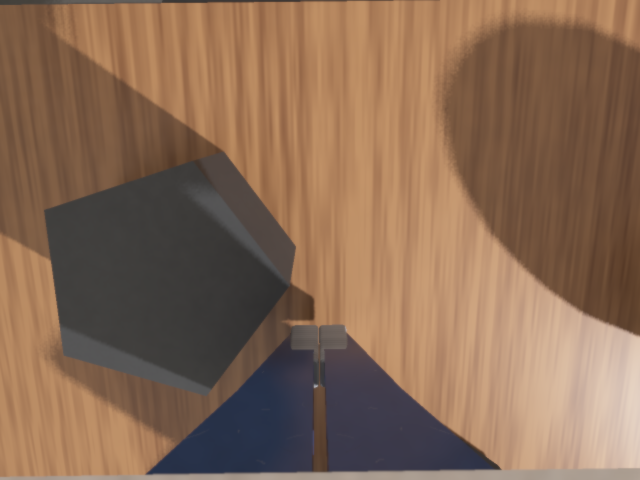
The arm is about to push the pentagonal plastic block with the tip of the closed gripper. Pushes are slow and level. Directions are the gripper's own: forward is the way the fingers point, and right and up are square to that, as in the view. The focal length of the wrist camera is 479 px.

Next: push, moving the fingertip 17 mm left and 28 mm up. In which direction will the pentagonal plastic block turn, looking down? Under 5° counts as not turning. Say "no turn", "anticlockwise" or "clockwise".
anticlockwise

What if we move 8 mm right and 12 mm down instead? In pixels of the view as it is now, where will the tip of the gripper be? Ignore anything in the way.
(344, 372)

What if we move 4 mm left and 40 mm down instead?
(306, 452)
